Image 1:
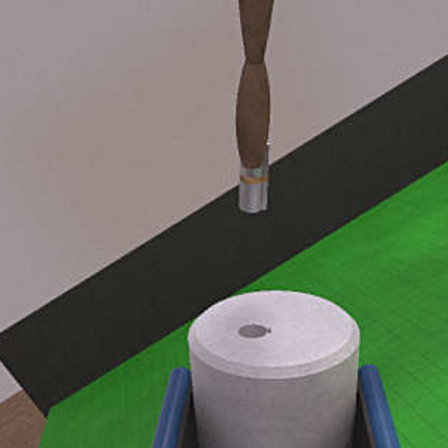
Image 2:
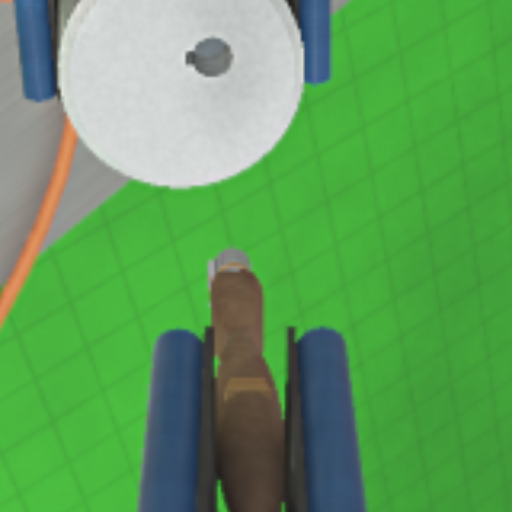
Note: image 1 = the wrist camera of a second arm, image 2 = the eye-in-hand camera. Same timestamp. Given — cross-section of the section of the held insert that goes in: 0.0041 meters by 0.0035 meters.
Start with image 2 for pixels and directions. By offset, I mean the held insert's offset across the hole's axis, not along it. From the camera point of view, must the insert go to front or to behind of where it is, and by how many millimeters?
To front, 16.6 mm
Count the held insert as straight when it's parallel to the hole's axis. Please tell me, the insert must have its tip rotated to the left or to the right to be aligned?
To the left.
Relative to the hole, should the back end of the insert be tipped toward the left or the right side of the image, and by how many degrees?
Toward the right side, 2 degrees
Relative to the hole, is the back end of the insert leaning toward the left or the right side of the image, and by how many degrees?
Toward the left side, 2 degrees
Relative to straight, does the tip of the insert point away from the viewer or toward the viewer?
away
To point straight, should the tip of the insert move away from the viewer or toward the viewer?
toward
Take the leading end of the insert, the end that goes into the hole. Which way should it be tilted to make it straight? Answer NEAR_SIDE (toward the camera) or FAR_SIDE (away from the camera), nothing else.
NEAR_SIDE
